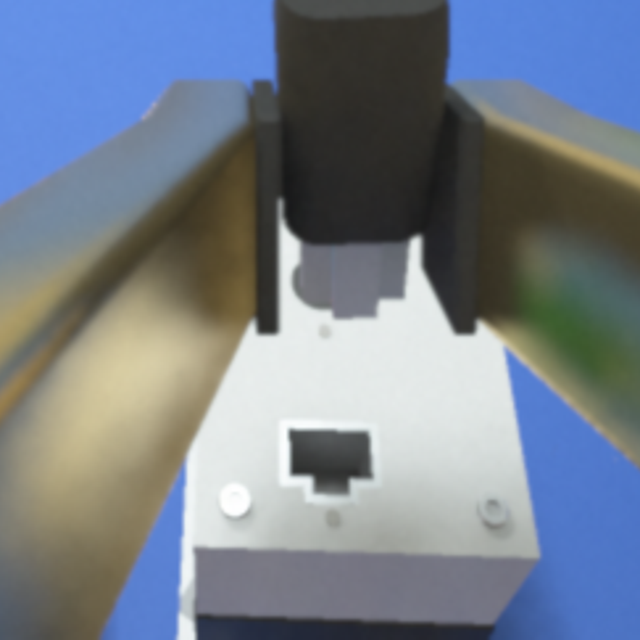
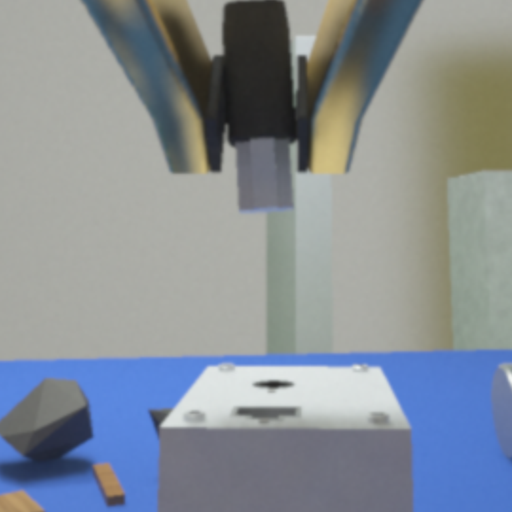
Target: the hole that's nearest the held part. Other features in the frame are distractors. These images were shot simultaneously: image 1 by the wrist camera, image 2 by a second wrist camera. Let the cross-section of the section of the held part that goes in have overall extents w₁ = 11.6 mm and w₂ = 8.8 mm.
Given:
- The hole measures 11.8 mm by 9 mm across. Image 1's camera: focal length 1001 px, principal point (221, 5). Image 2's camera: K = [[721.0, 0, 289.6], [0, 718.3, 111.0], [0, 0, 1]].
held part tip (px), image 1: (350, 277)
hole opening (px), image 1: (329, 453)
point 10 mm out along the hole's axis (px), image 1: (335, 424)
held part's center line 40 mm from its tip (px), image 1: (359, 24)
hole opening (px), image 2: (266, 411)
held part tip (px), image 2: (266, 211)
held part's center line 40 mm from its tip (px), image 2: (256, 34)
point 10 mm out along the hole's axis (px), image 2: (266, 359)
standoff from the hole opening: 39.8 mm
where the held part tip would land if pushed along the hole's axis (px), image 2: (265, 405)
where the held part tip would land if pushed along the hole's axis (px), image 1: (325, 419)

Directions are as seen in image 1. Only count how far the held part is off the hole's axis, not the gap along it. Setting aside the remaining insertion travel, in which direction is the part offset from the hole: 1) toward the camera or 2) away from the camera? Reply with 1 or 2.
2

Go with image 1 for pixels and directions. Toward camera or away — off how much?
4.5 mm away from the camera.

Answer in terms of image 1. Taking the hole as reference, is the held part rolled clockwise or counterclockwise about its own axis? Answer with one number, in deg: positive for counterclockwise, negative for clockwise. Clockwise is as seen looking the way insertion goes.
2

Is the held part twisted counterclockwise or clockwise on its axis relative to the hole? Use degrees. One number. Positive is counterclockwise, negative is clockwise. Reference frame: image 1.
2

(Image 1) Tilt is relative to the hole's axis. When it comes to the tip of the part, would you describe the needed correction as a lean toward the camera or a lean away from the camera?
Away

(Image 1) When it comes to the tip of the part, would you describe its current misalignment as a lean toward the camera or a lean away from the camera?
Toward

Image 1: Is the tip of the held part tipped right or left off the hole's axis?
right

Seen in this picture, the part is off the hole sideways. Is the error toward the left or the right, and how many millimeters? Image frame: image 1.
Toward the left, 1.5 mm

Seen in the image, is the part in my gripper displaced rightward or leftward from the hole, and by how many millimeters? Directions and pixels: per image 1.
Leftward, 1.5 mm
